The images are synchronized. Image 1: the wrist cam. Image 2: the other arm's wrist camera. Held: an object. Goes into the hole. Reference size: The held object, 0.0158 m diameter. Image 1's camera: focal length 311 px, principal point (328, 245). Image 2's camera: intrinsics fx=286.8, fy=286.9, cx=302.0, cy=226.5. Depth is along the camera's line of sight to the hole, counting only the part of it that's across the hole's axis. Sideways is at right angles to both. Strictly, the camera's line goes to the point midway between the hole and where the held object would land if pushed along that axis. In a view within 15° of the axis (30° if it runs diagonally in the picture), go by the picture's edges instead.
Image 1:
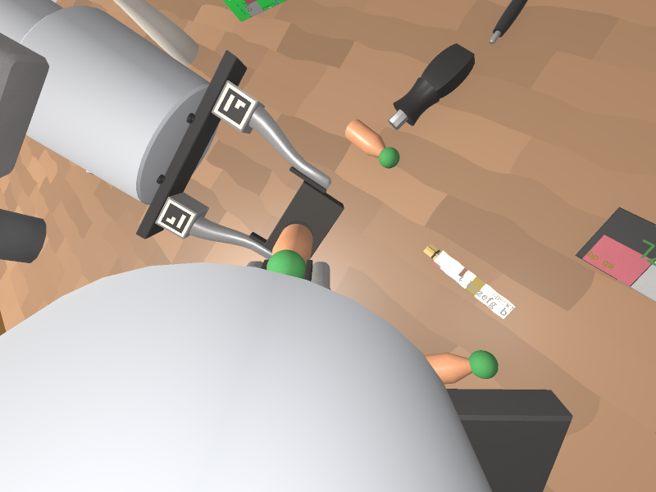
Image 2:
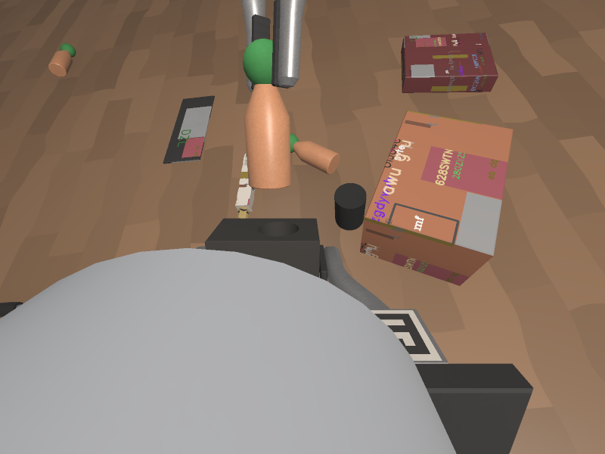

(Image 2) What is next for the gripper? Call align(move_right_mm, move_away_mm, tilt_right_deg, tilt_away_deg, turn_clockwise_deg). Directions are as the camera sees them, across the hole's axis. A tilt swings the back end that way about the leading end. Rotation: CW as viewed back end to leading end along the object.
align(2.7, 0.3, 0, 0, 0)
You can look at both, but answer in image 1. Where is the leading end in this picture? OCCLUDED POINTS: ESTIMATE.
(296, 239)
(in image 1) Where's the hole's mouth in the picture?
(298, 235)
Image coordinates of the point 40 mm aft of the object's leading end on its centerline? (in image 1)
(286, 269)
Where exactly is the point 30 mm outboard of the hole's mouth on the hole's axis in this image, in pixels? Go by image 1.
(291, 252)
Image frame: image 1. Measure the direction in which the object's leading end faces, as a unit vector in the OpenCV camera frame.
[0.00, -0.29, 0.96]
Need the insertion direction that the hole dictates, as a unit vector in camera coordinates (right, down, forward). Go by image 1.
[0.00, -0.29, 0.96]
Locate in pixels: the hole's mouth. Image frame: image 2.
(278, 228)
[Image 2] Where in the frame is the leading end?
(270, 185)
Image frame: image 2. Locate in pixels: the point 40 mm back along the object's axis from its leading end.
(264, 64)
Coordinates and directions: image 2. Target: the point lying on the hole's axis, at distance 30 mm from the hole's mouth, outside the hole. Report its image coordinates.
(276, 151)
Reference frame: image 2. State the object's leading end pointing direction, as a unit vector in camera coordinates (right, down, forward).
[0.00, 0.94, 0.35]
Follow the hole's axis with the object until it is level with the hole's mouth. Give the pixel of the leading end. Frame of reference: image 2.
(271, 229)
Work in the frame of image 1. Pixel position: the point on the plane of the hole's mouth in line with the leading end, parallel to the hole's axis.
(299, 230)
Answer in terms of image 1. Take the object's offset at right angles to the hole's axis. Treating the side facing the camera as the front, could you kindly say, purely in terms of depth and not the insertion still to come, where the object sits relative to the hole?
In front of it
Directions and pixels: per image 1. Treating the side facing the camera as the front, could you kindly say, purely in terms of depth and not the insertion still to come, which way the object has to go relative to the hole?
Toward the back
